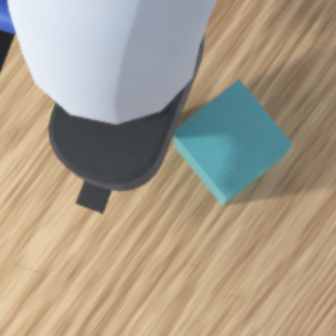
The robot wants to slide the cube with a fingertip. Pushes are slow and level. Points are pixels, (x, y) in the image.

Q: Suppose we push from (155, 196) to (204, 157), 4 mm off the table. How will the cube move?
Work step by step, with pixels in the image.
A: In the image, it goes mostly right.
The center of mass is at (230, 145). Projected to the push's height, it's at (229, 151).
The push's line passes above the center of mass.
Pushing right, above the center of mass, turns it clockwise.
Answer: It slides, and turns clockwise by about 20° (seen from above).
